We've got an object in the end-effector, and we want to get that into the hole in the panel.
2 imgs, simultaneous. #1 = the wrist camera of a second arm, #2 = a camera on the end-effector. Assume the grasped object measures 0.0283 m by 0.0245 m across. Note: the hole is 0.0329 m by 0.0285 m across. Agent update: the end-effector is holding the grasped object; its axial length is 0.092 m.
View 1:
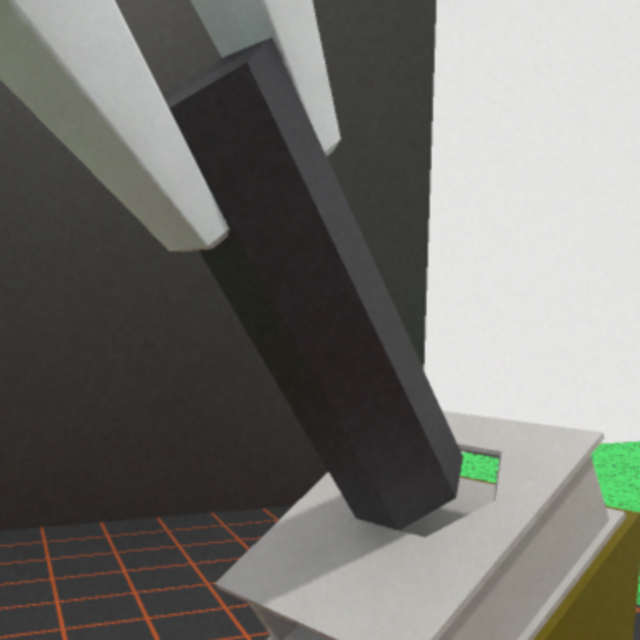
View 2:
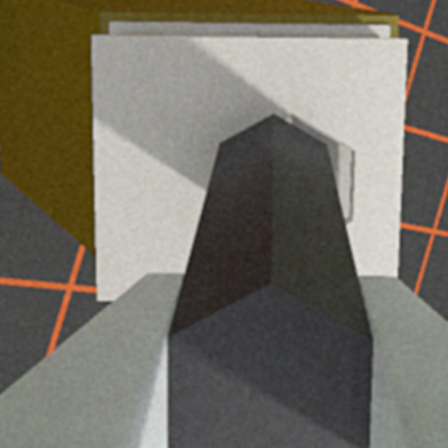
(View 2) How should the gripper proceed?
Shift the object 3.6 mm to the right and 4.1 mm away from the viewer. Then guide it straight in.
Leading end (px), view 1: (409, 488)
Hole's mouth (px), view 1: (435, 486)
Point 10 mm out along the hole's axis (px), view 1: (420, 453)
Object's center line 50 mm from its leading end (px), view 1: (311, 299)
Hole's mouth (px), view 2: (290, 185)
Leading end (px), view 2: (272, 173)
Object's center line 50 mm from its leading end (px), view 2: (271, 258)
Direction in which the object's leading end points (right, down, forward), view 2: [-0.01, -0.15, 0.99]
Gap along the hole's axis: 2.4 mm
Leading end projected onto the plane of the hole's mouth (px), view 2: (272, 170)
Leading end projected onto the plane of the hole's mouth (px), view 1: (413, 495)
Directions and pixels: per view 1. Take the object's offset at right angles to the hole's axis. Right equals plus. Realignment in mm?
5.4 mm
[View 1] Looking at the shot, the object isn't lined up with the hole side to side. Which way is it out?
Left
